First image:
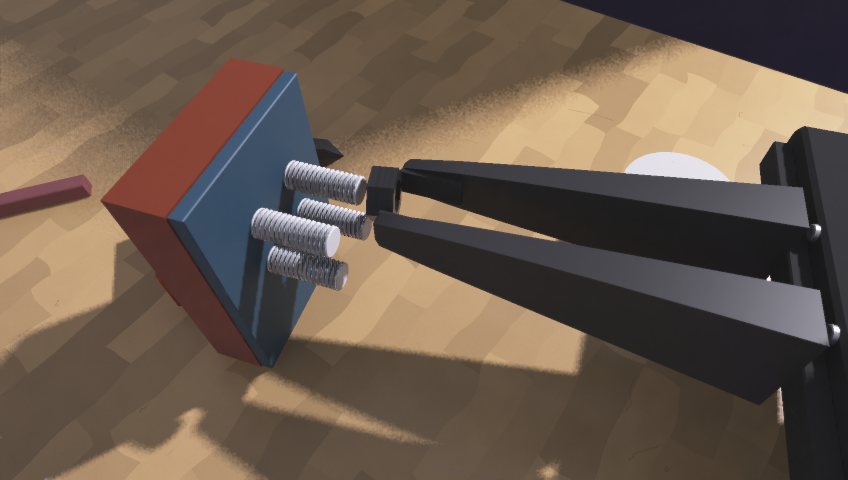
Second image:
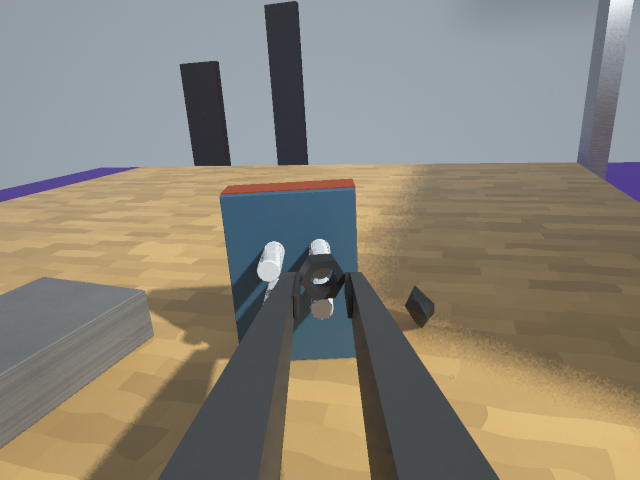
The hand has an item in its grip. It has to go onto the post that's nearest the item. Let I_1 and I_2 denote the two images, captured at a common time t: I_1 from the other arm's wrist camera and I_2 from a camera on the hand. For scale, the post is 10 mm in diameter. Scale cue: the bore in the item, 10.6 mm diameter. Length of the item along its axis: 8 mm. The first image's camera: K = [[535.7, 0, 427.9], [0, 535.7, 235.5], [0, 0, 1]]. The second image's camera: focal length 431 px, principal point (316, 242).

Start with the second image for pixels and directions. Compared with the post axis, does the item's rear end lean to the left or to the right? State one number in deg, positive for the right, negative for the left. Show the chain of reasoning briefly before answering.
Leading end at (319, 272)
10 mm back along its center line: (324, 281)
If it were straight, that would be at (319, 282)
The difference has a component of 5.0 px to the right
At about 2.59 px/mm, that's 5.0 / 2.59 = 1.9 mm
Its rear end leans asin(1.9 / 10) = 11° that way, so its leading end points to the left
So: 11
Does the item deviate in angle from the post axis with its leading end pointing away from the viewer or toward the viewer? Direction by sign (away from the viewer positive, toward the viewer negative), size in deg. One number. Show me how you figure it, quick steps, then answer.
Leading end at (319, 272)
10 mm back along its center line: (324, 281)
If it were straight, that would be at (319, 282)
The difference has a component of 0.2 px toward the viewer
At about 2.38 px/mm, that's 0.2 / 2.38 = 0.1 mm
Its rear end leans asin(0.1 / 10) = 1° that way, so its leading end points away from the viewer
So: 1
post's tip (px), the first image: (361, 191)
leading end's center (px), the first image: (371, 193)
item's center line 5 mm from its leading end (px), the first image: (386, 195)
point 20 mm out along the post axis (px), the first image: (420, 205)
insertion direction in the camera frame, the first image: [-0.95, -0.24, 0.20]
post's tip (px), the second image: (319, 268)
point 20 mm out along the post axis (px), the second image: (319, 289)
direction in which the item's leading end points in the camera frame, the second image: [-0.19, -0.31, 0.93]
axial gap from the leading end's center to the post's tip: 3.5 mm
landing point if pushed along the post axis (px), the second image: (319, 269)
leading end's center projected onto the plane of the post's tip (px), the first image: (361, 191)
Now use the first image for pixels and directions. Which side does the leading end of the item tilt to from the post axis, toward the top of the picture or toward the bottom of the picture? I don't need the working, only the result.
down
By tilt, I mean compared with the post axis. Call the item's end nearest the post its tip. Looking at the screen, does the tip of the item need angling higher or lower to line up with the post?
Higher
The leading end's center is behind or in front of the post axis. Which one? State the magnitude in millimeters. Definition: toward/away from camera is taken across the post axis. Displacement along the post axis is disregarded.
0.0 mm
